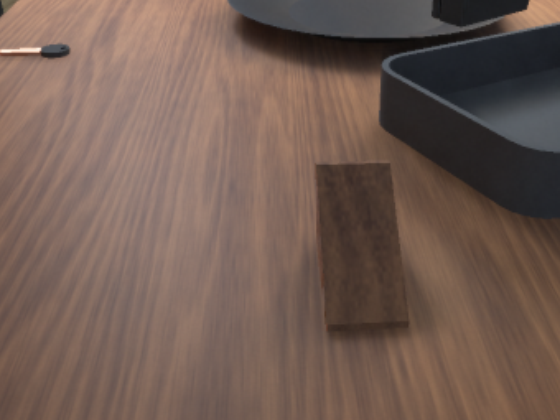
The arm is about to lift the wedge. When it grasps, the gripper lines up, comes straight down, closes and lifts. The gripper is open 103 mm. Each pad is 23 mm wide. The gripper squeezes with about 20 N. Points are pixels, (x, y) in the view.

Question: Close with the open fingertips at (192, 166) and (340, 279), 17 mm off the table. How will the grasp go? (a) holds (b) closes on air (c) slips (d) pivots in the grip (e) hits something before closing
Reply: c
